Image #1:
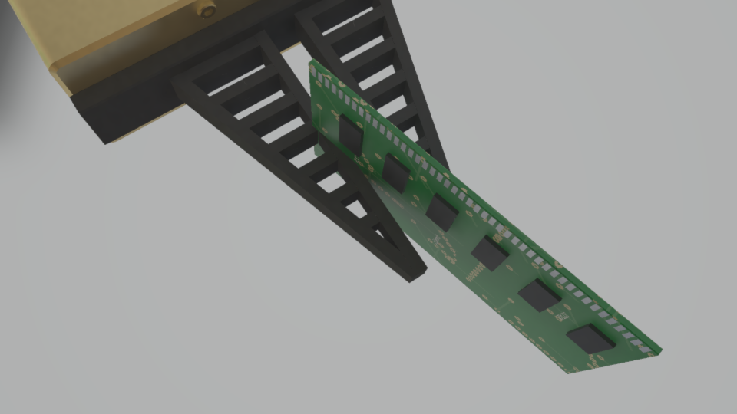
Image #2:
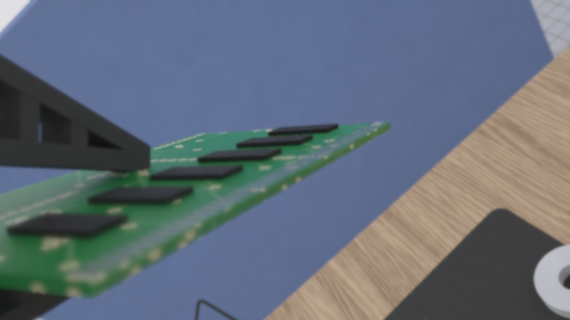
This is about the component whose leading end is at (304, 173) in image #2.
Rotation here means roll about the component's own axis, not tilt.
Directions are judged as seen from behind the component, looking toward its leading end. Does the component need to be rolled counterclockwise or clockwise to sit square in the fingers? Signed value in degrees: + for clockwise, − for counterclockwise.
-15
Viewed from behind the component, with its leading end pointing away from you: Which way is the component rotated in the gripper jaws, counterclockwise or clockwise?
clockwise
